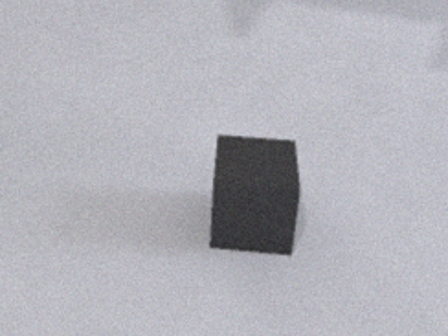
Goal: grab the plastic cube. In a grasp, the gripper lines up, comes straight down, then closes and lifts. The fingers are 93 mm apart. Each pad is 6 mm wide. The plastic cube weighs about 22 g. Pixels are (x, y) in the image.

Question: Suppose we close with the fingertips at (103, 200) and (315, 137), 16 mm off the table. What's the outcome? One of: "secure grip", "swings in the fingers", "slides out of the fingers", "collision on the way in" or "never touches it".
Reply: slides out of the fingers
